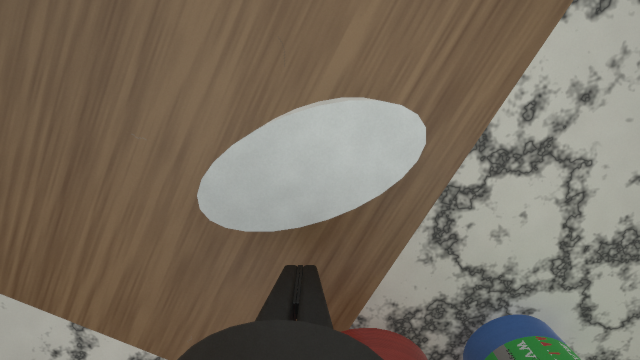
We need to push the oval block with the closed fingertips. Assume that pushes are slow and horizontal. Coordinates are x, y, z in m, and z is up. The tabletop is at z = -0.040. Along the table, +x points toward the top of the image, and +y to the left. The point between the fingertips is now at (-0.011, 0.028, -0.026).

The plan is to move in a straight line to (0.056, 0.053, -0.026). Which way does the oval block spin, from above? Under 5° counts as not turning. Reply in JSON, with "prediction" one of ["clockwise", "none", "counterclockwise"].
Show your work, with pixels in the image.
The push goes from (300, 273) to (234, 127).
In the image, it goes mostly up.
The center of mass is at (310, 157).
The push's line passes left of the center of mass.
Pushing up, left of the center of mass, turns it clockwise.
Answer: {"prediction": "clockwise"}
